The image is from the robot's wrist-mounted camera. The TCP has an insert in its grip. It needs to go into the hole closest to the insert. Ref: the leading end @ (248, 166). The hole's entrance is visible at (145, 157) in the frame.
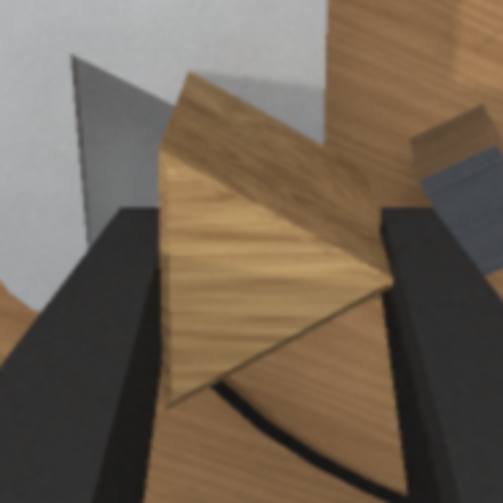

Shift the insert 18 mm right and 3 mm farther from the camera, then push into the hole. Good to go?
Not yet. That move goes the wrong way. Swing the insert's rear end 16 deg farther from the camera, pivoting on its leading end. Move the insert 18 mm left and 3 mm farther from the camera. Then guide it straight in.
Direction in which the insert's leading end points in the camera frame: [-0.01, -0.18, 0.98]
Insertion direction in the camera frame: [0.01, -0.44, 0.90]
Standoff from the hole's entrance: 4 mm
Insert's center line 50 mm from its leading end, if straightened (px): (236, 358)
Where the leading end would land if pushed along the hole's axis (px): (249, 154)
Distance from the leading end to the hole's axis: 19 mm
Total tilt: 16 deg
